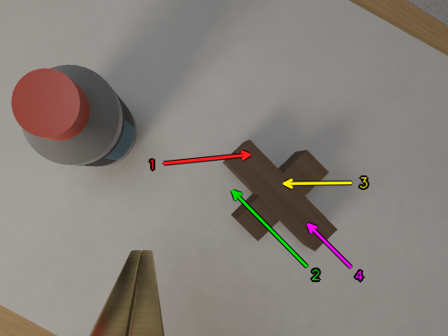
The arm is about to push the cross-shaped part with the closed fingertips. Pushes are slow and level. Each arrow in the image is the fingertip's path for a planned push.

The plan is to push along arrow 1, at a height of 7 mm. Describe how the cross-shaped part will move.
It slides, and turns clockwise by about 20° (seen from above).
